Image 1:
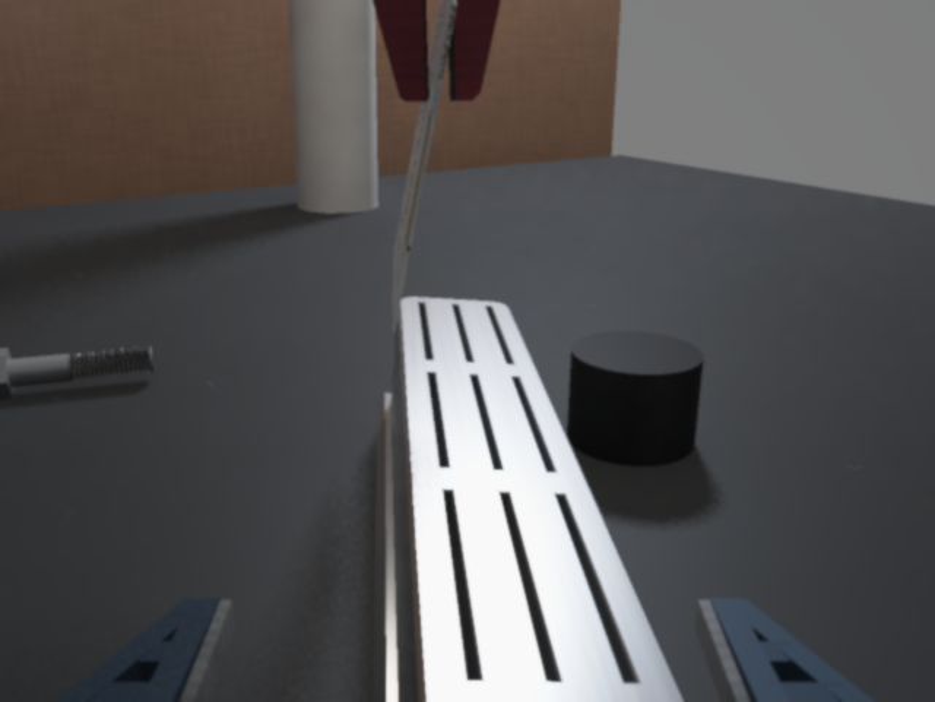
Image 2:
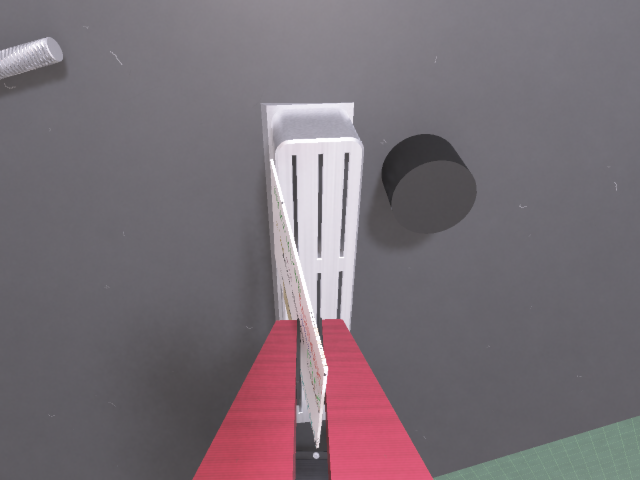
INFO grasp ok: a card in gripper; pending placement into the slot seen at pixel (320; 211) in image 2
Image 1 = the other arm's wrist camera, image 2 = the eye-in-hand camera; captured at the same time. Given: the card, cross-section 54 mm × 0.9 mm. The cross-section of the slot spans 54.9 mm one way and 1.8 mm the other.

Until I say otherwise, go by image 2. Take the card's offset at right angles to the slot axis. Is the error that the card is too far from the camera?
No

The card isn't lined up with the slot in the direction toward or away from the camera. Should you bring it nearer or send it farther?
Farther

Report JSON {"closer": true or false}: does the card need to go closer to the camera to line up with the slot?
{"closer": false}

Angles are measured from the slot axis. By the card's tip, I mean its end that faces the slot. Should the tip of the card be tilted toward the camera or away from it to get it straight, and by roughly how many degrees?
Away from the camera, 11°

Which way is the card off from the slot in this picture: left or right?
left

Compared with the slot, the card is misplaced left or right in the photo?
Left

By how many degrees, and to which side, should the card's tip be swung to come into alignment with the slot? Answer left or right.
5 degrees, right

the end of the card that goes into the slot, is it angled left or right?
left
